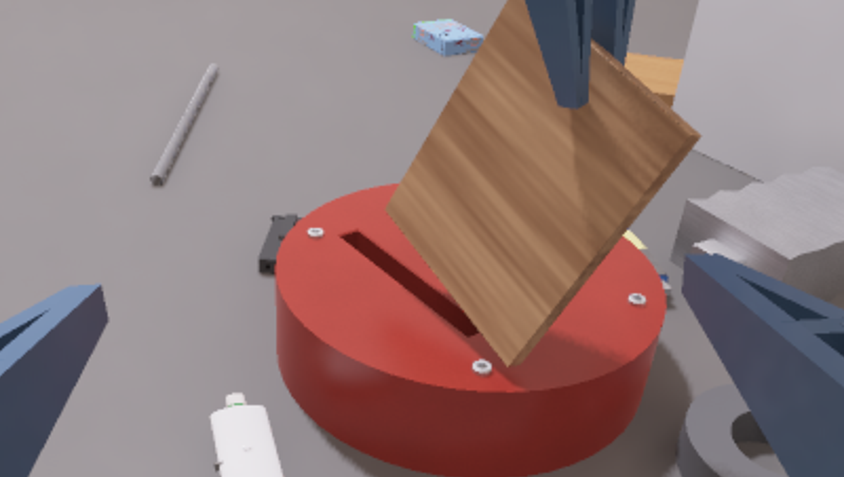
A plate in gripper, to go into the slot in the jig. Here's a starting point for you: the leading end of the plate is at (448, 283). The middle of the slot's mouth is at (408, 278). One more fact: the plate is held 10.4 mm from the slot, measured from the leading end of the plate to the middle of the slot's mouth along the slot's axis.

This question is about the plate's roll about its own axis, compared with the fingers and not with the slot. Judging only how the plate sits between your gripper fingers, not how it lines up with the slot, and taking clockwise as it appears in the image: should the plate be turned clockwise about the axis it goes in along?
No

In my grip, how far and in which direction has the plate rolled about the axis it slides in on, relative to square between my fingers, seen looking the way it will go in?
16° clockwise

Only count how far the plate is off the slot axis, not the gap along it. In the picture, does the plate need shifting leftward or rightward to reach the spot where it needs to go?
It needs shifting leftward.

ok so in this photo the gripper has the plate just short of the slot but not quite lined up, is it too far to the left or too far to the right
too far to the right

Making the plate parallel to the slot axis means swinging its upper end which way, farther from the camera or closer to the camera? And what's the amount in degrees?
farther, 1°

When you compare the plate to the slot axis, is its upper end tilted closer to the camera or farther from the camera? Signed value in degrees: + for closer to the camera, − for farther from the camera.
+1

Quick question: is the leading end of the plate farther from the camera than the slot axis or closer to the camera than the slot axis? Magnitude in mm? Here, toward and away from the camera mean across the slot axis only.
closer, 16.9 mm

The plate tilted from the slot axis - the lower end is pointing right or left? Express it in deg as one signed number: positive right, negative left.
-24

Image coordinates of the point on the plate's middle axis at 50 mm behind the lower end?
(562, 114)

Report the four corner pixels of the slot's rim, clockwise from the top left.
(339, 235), (358, 229), (488, 328), (468, 336)

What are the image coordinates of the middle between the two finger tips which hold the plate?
(590, 93)

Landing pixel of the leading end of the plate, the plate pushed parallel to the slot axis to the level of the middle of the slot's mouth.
(444, 318)

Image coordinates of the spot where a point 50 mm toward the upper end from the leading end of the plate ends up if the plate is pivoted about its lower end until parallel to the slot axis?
(471, 85)
